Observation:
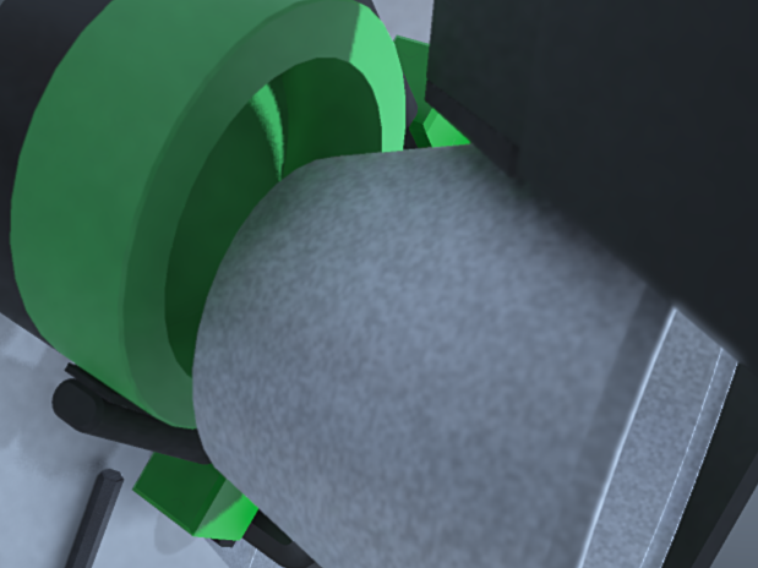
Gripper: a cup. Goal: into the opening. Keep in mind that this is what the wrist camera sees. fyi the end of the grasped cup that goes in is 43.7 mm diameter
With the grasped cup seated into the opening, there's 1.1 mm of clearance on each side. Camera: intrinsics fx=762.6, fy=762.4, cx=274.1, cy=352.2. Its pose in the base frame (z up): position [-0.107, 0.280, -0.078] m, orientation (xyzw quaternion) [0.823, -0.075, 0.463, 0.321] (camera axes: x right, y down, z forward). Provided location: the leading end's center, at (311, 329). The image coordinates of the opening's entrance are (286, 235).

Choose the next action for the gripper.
Tilt the cup's tail end 8.1° down in the image and 6.9° away from the camera, pivoting on its leading end. Move the cup 9.6 mm up in the image. Then slide it straight in.

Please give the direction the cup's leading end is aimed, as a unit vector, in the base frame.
[0.08, -0.24, -0.97]

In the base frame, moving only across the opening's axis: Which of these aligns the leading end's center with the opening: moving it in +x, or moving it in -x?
+x

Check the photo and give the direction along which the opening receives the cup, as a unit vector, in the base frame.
[0.07, -0.06, -1.00]

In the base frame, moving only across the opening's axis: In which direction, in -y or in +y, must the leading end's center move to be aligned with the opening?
+y

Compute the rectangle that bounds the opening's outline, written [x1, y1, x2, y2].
[165, 57, 381, 386]

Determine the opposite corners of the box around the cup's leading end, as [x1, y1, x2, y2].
[192, 158, 399, 487]

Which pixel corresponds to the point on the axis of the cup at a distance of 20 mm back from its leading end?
(451, 377)

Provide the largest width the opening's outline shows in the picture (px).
352

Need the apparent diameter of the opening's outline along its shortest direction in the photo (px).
176

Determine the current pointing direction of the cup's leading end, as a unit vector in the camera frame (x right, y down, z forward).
[-0.78, -0.29, 0.56]

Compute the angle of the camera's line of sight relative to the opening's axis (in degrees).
60.4

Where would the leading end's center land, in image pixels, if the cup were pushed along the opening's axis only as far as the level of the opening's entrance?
(254, 299)

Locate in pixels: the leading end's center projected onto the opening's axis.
(345, 263)

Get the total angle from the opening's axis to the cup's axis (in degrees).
10.6
